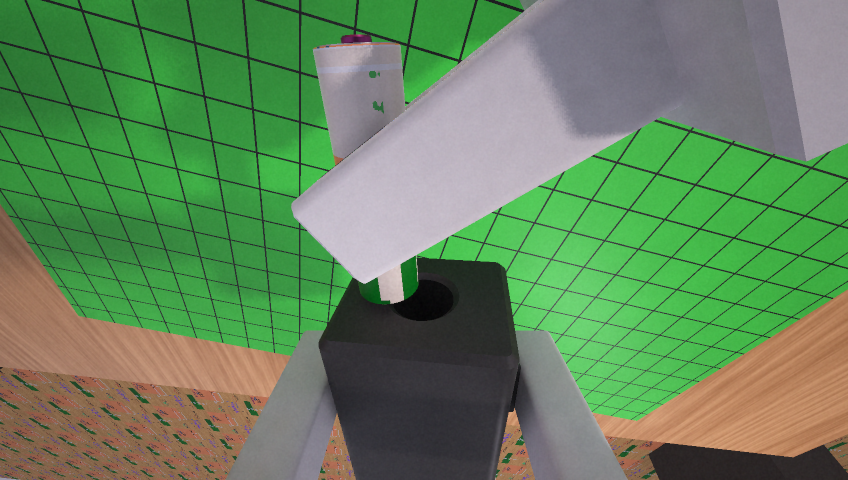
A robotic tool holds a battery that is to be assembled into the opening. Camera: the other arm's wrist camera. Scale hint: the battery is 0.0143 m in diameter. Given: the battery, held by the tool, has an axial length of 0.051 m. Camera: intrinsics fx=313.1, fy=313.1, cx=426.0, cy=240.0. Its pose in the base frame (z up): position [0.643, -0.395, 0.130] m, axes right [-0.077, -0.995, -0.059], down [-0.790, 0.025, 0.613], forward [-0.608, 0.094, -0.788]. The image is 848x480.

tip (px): (389,285)
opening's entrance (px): (422,294)
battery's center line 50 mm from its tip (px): (357,44)
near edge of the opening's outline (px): (425,316)
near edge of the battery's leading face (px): (389,305)
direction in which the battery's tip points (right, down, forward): [0.05, 0.87, 0.50]
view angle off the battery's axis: 52.7°
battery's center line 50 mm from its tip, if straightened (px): (366,44)
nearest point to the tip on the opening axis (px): (422,289)
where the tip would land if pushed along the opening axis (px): (389,290)

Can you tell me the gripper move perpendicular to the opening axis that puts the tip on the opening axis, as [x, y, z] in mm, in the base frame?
[-0.3, -8.2, 1.1]

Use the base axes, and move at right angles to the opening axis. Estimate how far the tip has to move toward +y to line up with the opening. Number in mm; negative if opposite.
-8.2

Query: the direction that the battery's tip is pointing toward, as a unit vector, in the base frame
[-0.99, 0.02, 0.14]

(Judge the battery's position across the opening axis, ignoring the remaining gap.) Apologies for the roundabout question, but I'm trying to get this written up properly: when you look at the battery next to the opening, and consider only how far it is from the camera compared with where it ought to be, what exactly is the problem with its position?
It's too far from the camera

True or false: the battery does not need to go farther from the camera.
True

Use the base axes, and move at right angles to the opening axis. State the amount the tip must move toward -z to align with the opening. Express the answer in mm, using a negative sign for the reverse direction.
-1.1

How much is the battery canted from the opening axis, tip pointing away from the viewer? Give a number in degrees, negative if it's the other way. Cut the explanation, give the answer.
-1.2

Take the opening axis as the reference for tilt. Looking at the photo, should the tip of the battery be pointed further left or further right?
It should be pointed further left.

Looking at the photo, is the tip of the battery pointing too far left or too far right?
It's pointing too far right.
